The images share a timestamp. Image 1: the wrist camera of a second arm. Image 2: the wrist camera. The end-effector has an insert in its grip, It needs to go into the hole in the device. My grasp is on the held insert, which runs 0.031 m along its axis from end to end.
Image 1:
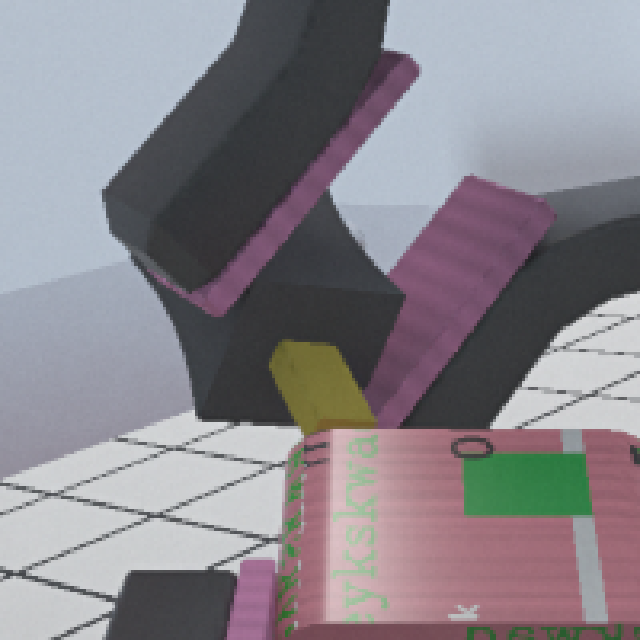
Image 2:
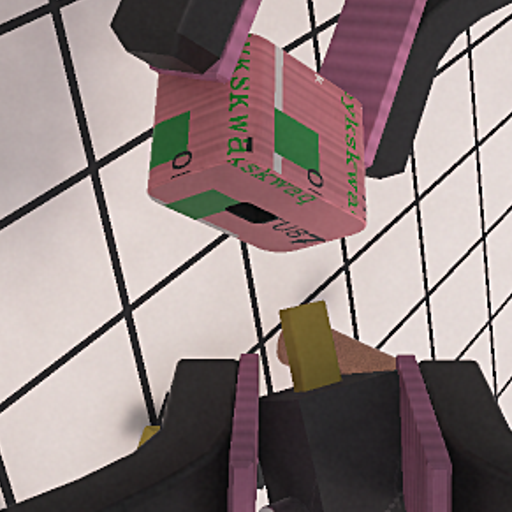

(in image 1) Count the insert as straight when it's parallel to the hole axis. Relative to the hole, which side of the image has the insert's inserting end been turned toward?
Right

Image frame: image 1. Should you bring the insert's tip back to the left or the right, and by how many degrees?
The left, 21°

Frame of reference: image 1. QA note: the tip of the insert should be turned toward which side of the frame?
Left

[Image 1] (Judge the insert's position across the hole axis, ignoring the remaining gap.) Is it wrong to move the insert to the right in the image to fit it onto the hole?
No

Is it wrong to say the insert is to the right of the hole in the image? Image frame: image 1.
Yes
